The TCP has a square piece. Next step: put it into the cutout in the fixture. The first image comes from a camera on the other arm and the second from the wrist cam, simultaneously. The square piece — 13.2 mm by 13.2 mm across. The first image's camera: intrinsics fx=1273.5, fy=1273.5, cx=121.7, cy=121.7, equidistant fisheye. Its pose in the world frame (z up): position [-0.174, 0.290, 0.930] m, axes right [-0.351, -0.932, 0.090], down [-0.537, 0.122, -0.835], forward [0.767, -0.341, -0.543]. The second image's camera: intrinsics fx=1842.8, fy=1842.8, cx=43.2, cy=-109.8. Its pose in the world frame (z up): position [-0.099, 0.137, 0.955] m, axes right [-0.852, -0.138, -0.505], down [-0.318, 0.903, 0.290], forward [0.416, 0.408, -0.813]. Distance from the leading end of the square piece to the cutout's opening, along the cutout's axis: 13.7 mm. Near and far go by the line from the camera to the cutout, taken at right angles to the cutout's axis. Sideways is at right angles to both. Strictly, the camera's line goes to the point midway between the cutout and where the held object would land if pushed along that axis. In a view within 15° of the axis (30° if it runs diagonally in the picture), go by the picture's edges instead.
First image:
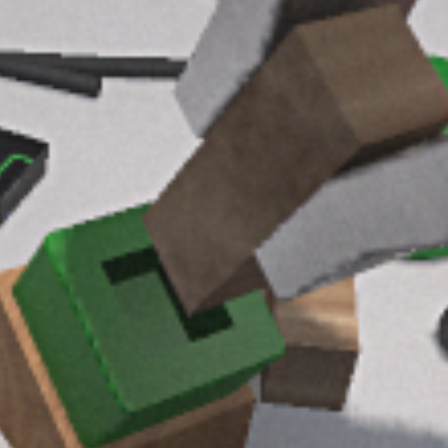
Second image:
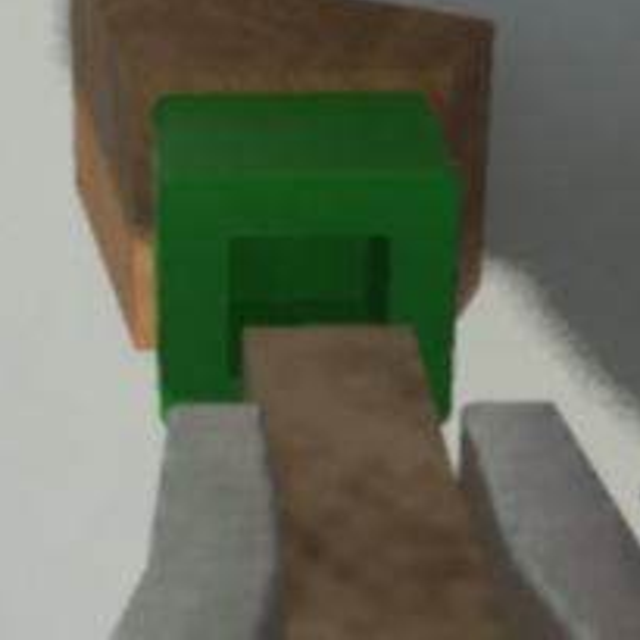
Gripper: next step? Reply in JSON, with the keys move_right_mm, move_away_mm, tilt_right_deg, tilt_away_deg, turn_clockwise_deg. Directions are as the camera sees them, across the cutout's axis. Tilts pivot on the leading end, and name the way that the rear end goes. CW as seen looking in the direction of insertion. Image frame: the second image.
{"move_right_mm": 0.1, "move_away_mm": 0.0, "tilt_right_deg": 0, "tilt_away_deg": 0, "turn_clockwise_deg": 0}
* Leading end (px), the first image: [209, 251]
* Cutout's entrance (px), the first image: [168, 294]
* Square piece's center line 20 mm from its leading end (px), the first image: [282, 174]
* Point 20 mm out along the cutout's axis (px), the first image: [230, 229]
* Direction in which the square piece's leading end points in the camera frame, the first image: [-0.34, 0.49, 0.80]
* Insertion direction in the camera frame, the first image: [-0.33, 0.49, 0.81]
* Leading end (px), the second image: [325, 398]
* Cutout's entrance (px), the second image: [307, 307]
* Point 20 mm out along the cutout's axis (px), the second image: [336, 446]
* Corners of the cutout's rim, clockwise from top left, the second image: [227, 237], [391, 235], [386, 375], [227, 377]
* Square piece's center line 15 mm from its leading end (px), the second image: [349, 518]
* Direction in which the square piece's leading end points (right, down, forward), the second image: [0.03, -0.31, 0.95]
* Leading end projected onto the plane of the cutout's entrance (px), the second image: [306, 307]
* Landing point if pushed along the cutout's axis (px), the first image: [168, 294]

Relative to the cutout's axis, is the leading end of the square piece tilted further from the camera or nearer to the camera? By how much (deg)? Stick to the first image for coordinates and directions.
0°
